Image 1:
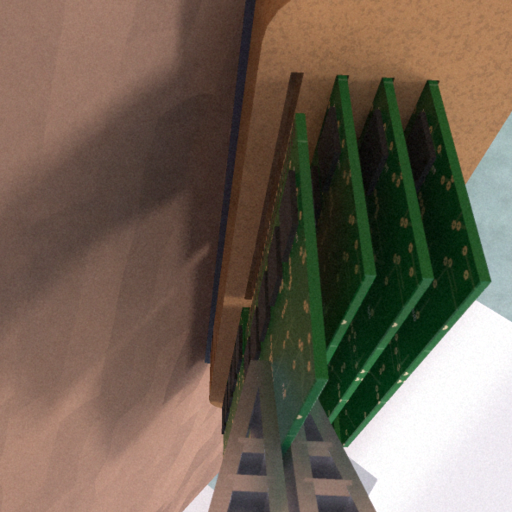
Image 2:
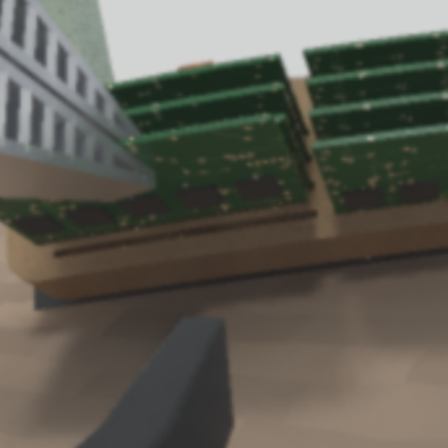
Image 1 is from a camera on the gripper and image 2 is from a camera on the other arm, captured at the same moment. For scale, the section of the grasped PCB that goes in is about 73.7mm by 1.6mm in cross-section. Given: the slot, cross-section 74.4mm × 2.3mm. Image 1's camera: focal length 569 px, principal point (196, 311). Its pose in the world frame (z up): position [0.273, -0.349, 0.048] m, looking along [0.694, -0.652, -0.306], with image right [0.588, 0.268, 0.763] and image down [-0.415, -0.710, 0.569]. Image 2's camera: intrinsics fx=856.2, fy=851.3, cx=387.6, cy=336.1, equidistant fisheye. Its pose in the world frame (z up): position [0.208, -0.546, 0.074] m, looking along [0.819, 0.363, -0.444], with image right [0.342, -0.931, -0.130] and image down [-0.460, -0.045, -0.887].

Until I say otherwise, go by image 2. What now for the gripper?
It's lined up and straight, so push it straight in.
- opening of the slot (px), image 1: (266, 213)
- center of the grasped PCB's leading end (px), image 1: (267, 248)
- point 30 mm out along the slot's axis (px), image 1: (270, 328)
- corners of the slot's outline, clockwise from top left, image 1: (290, 76), (302, 77), (252, 297), (244, 297)
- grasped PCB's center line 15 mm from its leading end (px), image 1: (269, 306)
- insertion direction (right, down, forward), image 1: [0.04, -0.86, 0.51]
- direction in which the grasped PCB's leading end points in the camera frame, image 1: [0.04, -0.86, 0.51]
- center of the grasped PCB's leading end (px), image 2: (167, 221)
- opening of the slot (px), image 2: (179, 233)
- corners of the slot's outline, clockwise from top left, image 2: (55, 250), (313, 210), (314, 218), (55, 258)
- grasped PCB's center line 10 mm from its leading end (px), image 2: (154, 208)
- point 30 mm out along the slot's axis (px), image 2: (142, 194)
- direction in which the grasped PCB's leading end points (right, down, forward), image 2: [0.07, 0.19, 0.98]
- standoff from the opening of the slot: 10.0 mm
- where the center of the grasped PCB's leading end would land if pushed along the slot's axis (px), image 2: (179, 234)
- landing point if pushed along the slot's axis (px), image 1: (266, 213)
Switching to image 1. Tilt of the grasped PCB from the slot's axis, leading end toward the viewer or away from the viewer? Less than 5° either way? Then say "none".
none
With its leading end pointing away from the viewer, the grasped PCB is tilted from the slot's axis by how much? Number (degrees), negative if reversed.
0
